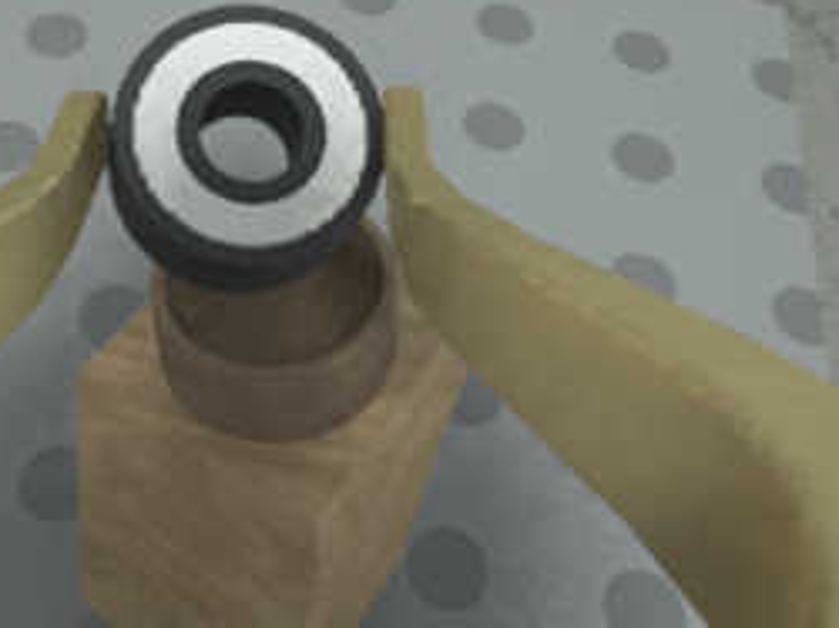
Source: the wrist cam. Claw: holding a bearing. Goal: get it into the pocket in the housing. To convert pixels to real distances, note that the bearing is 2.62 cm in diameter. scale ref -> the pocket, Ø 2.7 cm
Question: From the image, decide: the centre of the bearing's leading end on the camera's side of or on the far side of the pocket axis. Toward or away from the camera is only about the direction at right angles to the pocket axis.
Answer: camera's side

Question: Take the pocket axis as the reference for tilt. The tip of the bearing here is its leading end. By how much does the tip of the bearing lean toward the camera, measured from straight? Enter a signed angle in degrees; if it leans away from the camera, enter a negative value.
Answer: -27.3°

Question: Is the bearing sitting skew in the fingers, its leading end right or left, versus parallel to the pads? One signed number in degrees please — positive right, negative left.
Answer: -11.4

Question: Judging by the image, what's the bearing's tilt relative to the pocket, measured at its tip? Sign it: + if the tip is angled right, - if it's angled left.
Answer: -8.7°
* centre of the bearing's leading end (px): (239, 163)
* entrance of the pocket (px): (274, 274)
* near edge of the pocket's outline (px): (281, 367)
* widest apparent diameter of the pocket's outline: 221 px
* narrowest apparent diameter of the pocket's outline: 173 px
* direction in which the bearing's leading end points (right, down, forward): [-0.18, 0.43, 0.89]
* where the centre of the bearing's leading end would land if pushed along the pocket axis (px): (255, 354)
